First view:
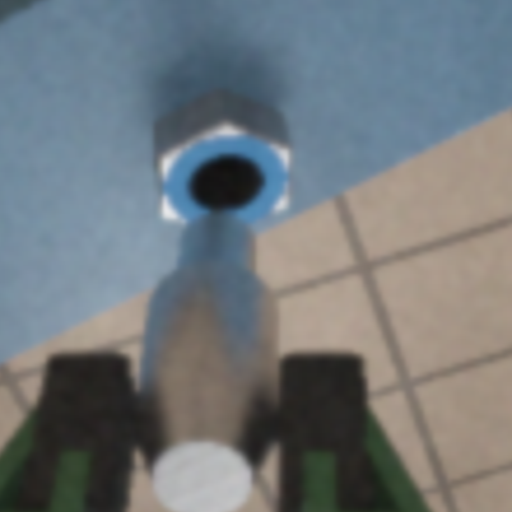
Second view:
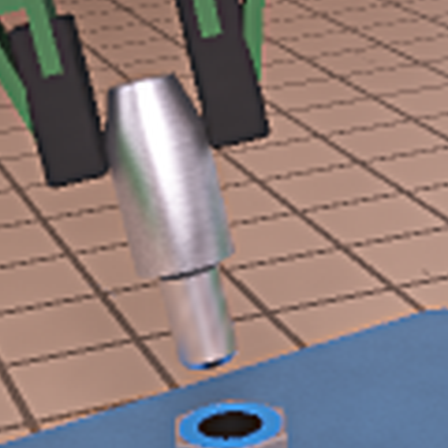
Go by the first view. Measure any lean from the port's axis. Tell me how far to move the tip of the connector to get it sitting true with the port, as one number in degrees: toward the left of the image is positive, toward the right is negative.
7°
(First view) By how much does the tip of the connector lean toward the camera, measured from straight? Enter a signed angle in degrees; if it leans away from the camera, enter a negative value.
-10°
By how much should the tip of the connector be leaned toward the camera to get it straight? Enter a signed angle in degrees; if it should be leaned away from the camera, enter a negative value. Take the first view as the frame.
10°
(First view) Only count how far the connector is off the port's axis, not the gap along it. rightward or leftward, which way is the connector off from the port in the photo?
leftward
